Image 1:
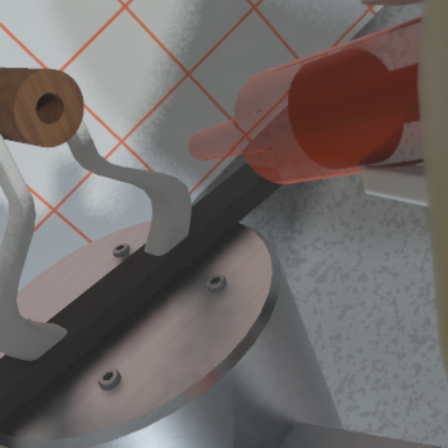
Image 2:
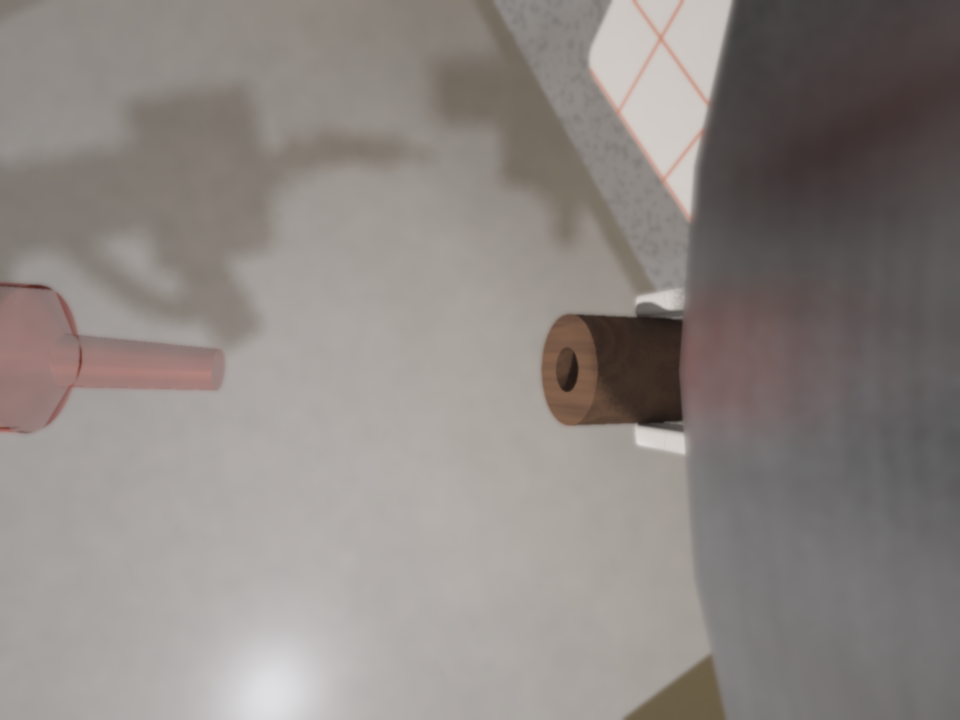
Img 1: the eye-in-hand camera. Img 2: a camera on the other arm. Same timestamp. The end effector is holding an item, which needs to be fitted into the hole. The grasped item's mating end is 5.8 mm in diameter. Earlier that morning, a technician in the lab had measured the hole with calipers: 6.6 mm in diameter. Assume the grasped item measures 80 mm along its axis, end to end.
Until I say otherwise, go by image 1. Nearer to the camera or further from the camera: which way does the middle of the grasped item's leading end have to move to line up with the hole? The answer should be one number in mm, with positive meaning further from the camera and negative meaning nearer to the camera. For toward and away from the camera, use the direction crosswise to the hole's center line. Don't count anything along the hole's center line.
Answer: -2.1

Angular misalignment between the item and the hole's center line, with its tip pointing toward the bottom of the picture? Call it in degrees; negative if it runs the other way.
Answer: 13

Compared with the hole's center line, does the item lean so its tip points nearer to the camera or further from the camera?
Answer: Further

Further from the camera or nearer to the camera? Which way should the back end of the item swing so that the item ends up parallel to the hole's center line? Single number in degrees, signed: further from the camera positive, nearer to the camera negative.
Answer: 6
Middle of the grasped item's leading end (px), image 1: (200, 146)
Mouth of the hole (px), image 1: (50, 108)
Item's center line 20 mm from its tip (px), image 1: (284, 125)
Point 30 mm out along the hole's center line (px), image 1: (133, 117)
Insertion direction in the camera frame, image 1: [-0.61, -0.05, 0.79]
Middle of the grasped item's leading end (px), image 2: (218, 369)
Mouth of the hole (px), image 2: (566, 369)
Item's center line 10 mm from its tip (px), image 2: (123, 364)
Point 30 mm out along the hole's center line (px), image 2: (361, 368)
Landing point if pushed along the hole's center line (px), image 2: (580, 371)
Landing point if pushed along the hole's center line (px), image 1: (56, 124)
